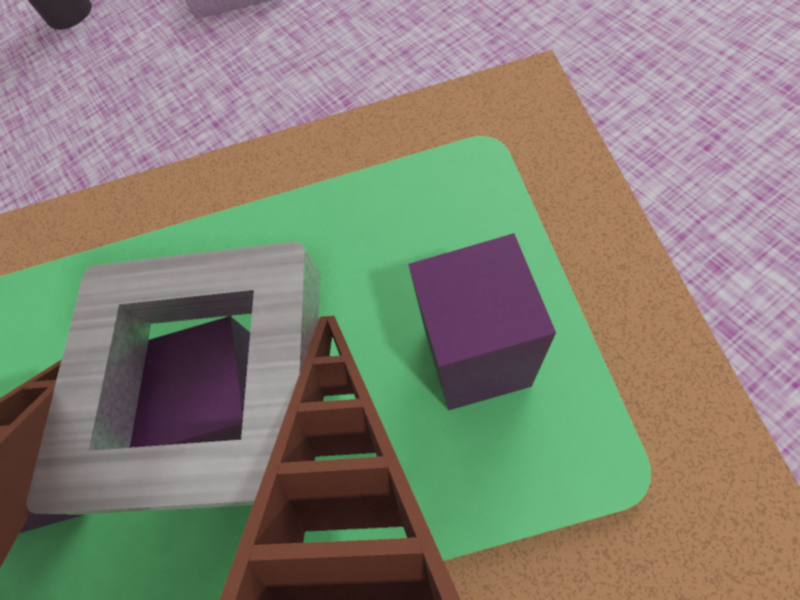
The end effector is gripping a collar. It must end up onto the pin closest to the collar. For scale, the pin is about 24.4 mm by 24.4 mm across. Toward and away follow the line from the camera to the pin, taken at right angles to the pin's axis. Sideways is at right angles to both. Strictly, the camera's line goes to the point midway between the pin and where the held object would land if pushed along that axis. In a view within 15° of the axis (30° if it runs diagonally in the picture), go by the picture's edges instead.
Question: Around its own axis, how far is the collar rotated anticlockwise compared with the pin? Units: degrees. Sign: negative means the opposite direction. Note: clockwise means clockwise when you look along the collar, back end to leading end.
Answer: -12
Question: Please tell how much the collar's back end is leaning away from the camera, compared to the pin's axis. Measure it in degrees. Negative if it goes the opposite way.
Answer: 1
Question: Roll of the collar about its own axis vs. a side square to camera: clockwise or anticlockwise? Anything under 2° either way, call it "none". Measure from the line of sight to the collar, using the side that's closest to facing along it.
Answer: Anticlockwise
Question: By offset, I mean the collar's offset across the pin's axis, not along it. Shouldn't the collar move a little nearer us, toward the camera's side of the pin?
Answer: No
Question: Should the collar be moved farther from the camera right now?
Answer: Yes
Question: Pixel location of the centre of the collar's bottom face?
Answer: [204, 381]
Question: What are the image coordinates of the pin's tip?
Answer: [181, 382]
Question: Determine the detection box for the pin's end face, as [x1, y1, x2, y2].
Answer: [126, 315, 243, 455]
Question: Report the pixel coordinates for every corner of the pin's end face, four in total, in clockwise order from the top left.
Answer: [126, 346], [230, 315], [243, 422], [128, 455]
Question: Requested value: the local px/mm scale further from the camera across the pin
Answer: 4.1
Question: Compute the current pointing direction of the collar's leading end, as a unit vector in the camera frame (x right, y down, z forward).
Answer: [0.15, 0.41, 0.90]
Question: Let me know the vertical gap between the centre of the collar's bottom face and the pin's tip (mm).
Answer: 3 mm
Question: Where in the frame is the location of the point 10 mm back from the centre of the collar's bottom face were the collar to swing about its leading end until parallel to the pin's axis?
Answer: [178, 368]
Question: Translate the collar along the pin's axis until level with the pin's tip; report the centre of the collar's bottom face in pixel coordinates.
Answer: [211, 385]
